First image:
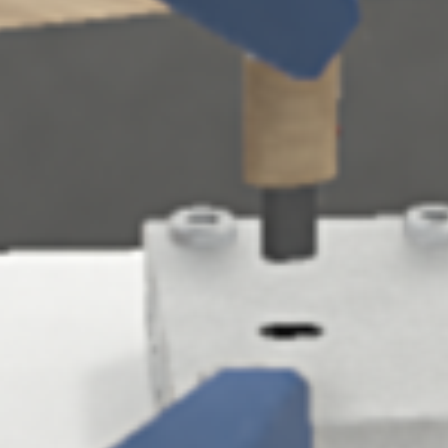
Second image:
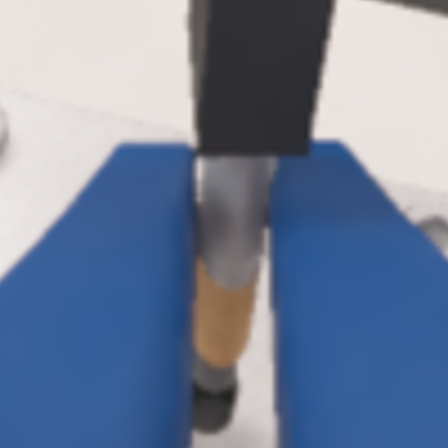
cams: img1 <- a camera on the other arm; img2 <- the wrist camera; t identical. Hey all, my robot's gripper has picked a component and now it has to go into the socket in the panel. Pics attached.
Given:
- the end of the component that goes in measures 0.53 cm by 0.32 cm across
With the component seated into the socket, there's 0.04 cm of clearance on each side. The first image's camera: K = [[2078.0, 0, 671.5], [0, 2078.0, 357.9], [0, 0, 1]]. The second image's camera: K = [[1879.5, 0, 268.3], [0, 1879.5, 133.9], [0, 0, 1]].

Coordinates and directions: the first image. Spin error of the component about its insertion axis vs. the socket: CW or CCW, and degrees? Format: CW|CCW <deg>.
CCW 17

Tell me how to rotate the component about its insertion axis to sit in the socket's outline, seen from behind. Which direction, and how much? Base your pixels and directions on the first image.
Clockwise, 17 degrees

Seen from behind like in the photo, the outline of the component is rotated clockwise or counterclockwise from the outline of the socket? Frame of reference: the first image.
counterclockwise
